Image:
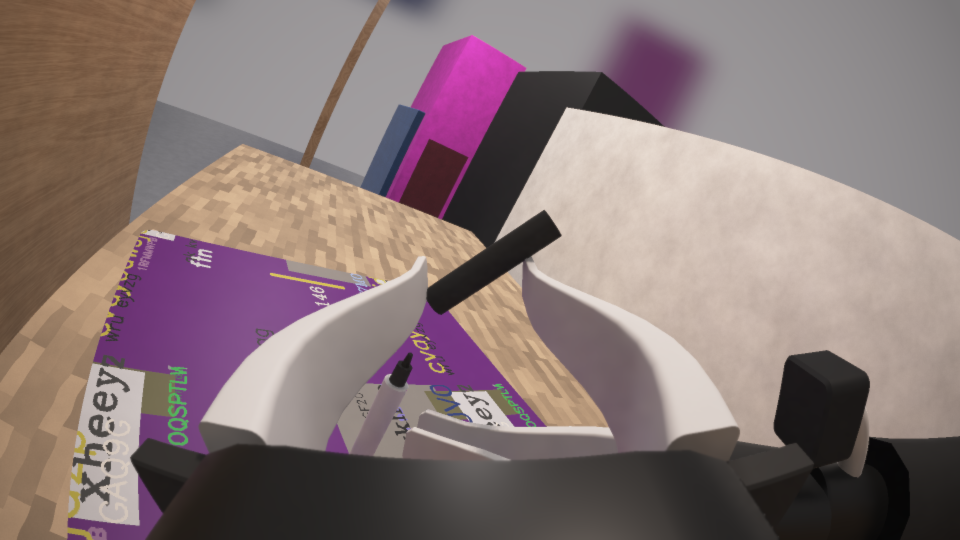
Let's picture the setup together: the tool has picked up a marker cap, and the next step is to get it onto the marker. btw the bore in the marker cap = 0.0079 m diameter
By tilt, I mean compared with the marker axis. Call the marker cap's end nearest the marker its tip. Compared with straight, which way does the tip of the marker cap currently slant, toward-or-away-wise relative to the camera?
Toward the camera
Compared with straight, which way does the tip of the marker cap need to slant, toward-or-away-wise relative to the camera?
Away from the camera
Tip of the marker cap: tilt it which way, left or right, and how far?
28° to the right
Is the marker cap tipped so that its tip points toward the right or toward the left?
Its tip points toward the left.
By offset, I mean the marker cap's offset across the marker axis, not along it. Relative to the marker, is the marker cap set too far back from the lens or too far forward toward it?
Too far back from the lens, 7.9 mm.
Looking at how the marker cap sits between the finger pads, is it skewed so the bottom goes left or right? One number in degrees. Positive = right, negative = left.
-55
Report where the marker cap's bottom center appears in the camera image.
(433, 302)
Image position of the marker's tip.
(410, 354)
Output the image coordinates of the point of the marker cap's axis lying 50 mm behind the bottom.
(544, 228)
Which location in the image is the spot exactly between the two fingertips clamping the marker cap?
(474, 275)
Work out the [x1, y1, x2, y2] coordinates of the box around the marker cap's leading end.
[423, 289, 442, 315]
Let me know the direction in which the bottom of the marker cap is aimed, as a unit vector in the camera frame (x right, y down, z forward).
[-0.82, 0.55, 0.16]
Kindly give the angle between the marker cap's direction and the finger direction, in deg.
90°
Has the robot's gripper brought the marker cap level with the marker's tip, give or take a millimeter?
No
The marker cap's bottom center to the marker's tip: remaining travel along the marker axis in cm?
2.02 cm
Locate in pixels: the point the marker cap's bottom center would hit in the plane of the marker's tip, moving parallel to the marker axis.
(412, 343)
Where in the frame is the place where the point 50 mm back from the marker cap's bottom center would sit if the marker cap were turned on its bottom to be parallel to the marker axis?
(494, 183)
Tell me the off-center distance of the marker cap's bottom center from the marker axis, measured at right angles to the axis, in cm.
0.80 cm
